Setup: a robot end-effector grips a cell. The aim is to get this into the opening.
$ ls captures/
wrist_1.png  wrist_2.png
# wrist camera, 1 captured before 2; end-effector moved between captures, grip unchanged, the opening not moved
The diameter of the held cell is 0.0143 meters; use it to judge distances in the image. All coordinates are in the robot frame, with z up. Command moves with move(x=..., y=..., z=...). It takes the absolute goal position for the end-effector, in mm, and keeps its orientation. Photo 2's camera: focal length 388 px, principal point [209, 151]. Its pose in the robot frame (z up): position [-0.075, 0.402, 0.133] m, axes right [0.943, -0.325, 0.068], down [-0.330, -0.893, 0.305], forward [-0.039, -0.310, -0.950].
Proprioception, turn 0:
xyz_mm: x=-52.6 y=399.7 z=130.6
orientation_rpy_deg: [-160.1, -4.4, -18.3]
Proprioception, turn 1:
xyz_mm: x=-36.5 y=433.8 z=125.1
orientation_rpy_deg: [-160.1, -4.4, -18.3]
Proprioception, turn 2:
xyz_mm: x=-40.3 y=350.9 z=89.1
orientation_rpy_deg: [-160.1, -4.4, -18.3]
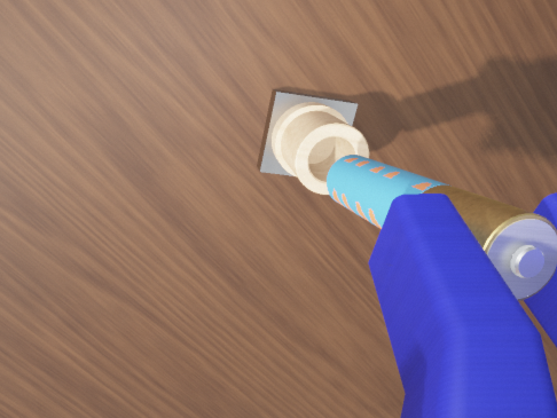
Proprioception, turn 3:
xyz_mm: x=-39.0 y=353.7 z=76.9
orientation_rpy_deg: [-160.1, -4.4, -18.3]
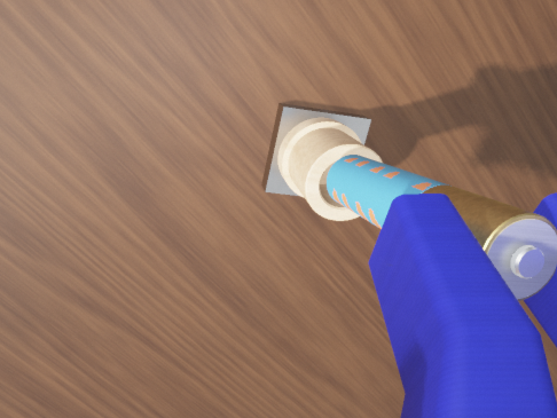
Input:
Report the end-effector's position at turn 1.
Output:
x=-36.5 y=433.8 z=125.1
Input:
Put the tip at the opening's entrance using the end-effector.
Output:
move(x=-38.9, y=350.1, z=72.3)
